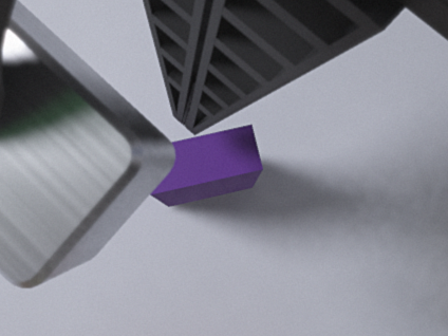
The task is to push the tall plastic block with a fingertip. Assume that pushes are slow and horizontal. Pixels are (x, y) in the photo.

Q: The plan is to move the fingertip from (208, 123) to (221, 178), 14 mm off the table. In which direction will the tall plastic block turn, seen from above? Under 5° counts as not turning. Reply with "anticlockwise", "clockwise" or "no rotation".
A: clockwise
